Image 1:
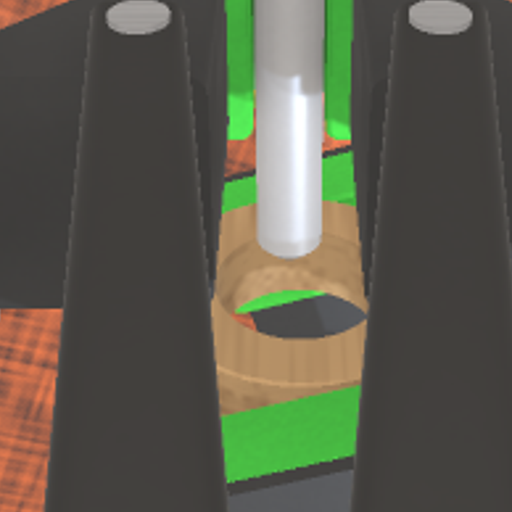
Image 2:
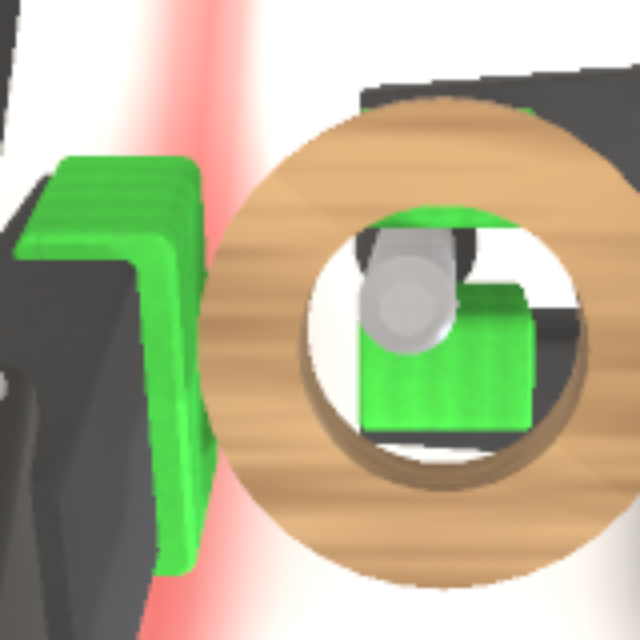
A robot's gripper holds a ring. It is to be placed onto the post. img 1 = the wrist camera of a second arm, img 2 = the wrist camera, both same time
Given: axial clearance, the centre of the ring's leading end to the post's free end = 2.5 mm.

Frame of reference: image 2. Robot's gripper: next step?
It's lined up and straight, so push it straight on.
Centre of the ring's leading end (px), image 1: (299, 281)
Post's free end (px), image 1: (289, 248)
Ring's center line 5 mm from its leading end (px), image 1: (299, 317)
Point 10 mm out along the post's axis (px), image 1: (289, 319)
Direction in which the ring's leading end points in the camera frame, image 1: [0.00, -0.89, -0.45]
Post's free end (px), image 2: (406, 308)
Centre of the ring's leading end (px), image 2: (443, 330)
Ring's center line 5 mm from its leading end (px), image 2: (443, 341)
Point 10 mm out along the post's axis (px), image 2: (403, 329)
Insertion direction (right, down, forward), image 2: [0.03, -0.19, 0.98]
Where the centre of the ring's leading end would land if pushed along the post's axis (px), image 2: (443, 324)
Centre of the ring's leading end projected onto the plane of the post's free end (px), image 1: (299, 263)
